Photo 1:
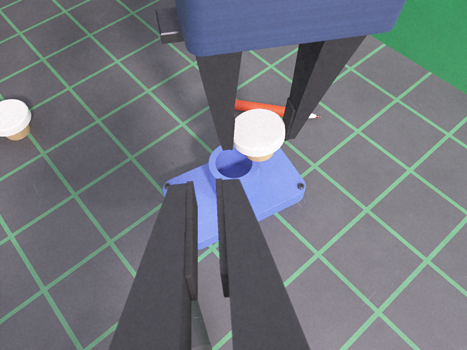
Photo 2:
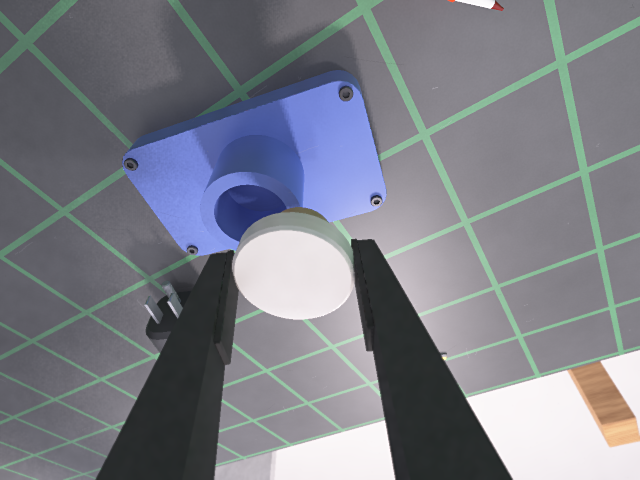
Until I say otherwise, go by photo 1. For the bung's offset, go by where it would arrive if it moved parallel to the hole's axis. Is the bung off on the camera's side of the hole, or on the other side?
the other side

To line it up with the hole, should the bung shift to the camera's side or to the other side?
the camera's side

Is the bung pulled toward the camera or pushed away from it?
pushed

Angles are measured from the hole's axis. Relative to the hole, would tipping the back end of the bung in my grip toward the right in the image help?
Yes

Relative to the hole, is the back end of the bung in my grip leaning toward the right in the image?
No

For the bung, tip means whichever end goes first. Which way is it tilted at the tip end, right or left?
right

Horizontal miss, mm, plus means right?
18.4 mm

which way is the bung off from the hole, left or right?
right

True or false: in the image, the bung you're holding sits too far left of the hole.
False

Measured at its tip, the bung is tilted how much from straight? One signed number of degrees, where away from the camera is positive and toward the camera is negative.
-3°

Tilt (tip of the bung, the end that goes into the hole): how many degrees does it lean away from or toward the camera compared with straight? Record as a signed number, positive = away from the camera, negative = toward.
-3°

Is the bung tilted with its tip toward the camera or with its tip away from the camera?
It's tilted 3° with its tip toward the camera.
